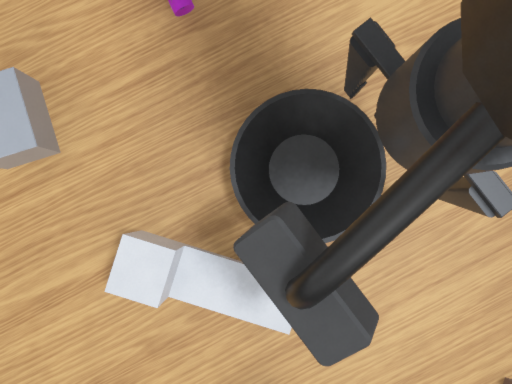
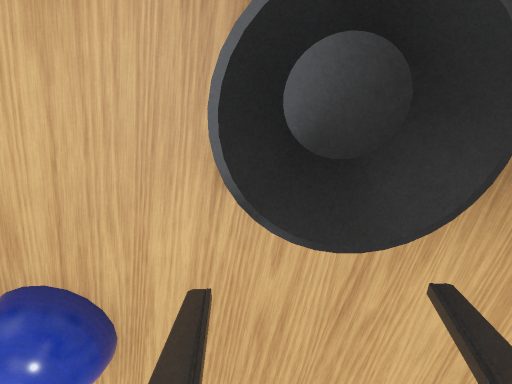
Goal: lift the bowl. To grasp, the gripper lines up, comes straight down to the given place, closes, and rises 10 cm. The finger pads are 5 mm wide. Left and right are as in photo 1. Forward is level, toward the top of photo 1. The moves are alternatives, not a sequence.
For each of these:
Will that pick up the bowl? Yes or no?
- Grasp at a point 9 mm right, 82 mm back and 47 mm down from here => No
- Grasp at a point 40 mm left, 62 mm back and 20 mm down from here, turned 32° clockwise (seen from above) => No
